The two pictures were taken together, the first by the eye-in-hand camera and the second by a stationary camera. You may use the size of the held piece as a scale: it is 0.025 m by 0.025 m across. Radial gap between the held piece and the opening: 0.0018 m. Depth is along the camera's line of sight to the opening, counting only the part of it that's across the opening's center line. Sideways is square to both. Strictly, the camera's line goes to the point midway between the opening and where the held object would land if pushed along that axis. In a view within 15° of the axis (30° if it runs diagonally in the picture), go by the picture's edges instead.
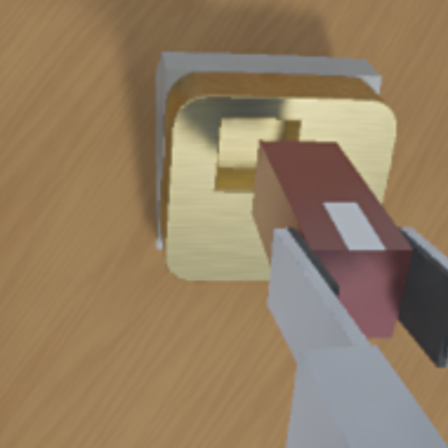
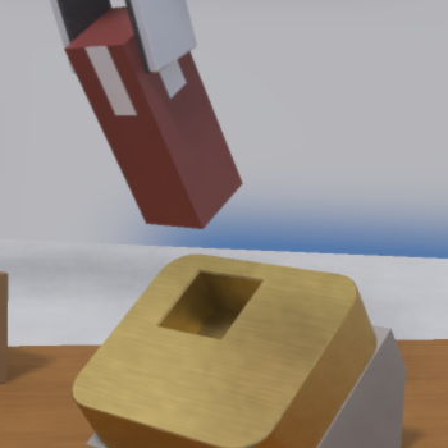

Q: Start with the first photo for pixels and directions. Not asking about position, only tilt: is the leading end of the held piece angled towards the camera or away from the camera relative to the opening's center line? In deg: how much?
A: 4° away

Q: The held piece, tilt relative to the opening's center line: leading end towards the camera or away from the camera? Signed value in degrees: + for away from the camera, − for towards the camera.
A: 4

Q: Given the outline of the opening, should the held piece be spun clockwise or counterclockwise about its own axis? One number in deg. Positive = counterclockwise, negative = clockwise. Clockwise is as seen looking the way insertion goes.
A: 0

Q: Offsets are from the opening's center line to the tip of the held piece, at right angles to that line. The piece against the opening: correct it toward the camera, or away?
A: away

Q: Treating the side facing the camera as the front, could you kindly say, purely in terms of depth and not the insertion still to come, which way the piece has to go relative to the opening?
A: Toward the back

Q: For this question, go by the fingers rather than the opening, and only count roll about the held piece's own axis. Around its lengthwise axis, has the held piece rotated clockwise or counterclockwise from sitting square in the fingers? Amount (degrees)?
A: 0°

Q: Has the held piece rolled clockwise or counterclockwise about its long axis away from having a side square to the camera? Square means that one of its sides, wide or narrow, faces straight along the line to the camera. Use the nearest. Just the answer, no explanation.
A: Clockwise

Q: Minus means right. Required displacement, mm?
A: 8.1 mm

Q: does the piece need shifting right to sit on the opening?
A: no
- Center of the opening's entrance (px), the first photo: (257, 156)
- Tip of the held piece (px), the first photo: (293, 177)
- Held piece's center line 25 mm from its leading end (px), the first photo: (312, 213)
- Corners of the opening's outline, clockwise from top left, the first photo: (222, 119), (300, 121), (290, 191), (215, 191)
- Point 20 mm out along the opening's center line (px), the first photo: (268, 182)
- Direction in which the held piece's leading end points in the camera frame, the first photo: [0.02, -0.42, 0.90]
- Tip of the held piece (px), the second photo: (194, 203)
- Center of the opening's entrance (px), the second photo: (209, 302)
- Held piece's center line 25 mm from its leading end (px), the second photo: (167, 142)
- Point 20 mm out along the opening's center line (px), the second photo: (188, 262)
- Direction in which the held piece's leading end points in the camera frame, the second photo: [0.39, 0.77, 0.51]
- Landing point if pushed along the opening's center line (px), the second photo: (231, 283)
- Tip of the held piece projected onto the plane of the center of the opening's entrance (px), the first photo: (269, 128)

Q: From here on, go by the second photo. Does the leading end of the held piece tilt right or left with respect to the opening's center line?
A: Left

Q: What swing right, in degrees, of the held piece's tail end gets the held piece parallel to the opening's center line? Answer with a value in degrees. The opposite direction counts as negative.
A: -2
